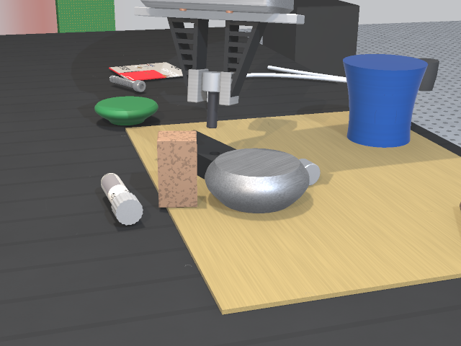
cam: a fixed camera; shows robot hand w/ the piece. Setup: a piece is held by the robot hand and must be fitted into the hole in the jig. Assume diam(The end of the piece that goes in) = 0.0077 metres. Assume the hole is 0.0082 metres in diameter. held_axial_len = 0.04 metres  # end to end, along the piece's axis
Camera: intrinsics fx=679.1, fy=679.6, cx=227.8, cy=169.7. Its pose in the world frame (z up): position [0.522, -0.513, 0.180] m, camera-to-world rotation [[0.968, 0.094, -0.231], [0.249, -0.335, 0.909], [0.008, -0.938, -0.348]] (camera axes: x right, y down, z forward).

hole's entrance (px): (214, 153)
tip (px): (211, 127)
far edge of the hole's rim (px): (214, 151)
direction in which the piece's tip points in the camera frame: [-0.05, 0.98, 0.20]
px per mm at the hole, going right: 1.4
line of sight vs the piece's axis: 82 degrees

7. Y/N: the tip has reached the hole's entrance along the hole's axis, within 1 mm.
no
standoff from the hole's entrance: 19.2 mm
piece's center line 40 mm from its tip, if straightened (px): (211, 73)
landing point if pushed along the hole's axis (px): (211, 152)
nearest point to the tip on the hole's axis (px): (214, 128)

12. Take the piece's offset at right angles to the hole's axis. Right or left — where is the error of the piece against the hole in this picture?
Left

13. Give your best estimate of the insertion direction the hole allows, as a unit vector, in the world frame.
[0.00, 0.00, -1.00]

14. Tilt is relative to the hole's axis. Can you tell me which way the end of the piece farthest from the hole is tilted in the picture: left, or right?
Right

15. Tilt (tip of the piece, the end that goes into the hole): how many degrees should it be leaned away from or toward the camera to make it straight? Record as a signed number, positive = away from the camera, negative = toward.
9°

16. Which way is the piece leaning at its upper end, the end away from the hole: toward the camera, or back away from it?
Back away from it

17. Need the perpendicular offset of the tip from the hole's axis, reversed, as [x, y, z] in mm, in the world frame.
[2.5, -0.8, 0.0]

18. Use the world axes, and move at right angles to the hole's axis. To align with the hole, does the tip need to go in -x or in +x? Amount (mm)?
+x, 2.5 mm

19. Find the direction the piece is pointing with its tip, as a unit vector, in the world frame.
[-0.01, -0.16, -0.99]

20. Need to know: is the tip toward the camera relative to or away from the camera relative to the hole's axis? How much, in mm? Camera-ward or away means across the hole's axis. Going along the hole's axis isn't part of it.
Unclear from this view: probably between 3.0 mm toward and 7.0 mm away. I'd look again from closer, or from another side.
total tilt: 9 degrees
